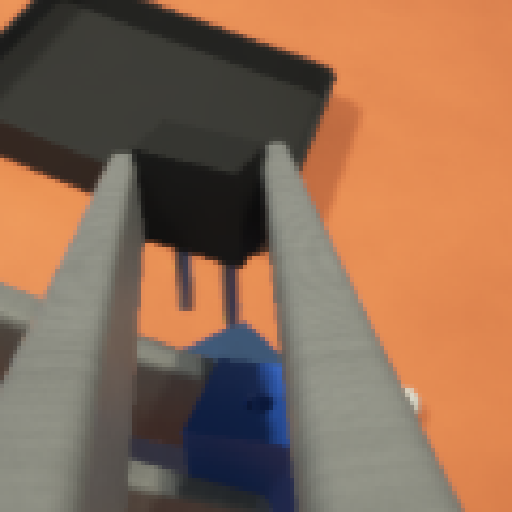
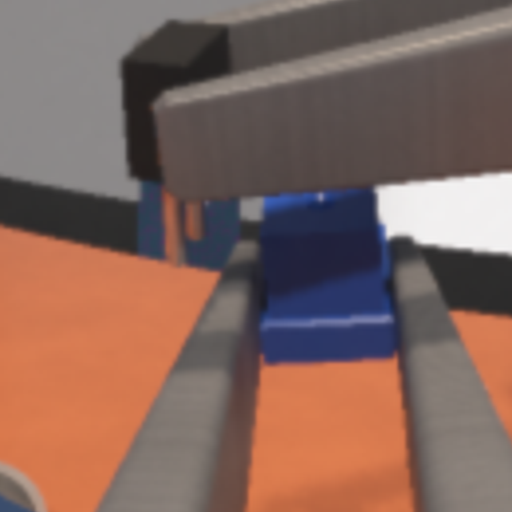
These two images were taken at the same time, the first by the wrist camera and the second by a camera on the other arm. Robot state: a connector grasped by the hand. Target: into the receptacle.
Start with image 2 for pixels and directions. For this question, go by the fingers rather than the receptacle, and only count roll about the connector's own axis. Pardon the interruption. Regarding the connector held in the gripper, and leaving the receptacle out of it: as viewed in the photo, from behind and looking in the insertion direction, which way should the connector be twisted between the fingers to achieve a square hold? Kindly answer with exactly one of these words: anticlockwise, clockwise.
anticlockwise
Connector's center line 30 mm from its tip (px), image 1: (198, 150)
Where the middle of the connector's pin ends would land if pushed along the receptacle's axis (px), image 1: (210, 318)
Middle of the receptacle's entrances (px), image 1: (289, 403)
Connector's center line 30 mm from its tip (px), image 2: (177, 48)

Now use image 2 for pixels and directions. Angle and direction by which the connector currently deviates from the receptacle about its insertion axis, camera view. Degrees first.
12° clockwise
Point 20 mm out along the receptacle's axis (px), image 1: (281, 287)

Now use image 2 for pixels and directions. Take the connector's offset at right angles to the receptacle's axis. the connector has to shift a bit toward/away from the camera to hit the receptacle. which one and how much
away, 14.6 mm

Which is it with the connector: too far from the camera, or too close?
Too close to the camera, 14.6 mm.
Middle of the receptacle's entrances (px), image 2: (320, 189)
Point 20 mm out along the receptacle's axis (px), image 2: (311, 72)
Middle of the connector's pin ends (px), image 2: (187, 247)
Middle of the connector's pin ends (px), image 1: (209, 313)

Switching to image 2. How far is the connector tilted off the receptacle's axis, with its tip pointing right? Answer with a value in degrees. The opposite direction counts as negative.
-4
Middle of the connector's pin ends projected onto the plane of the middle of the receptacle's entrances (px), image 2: (188, 253)
